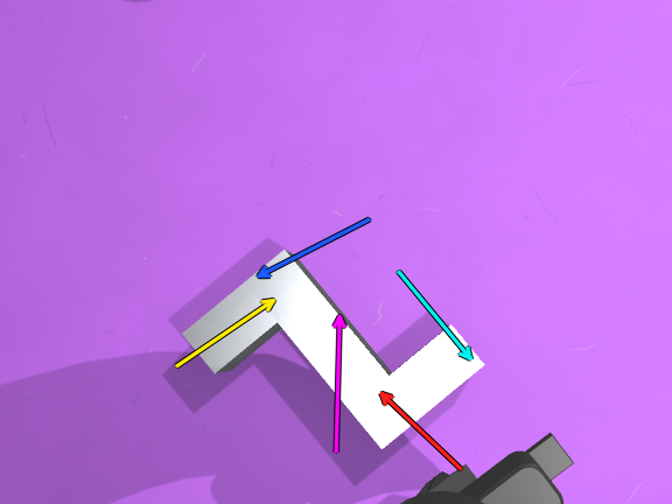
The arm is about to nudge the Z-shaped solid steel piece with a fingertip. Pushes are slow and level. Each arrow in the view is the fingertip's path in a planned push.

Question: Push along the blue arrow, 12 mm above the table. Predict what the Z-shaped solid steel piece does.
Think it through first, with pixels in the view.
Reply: The push goes from (368, 219) to (258, 275).
In the view, it goes mostly left.
The center of mass is at (337, 348).
The push's line passes above the center of mass.
Pushing left, above the center of mass, turns it counterclockwise.
Answer: It slides, and turns counterclockwise by about 20° (seen from above).
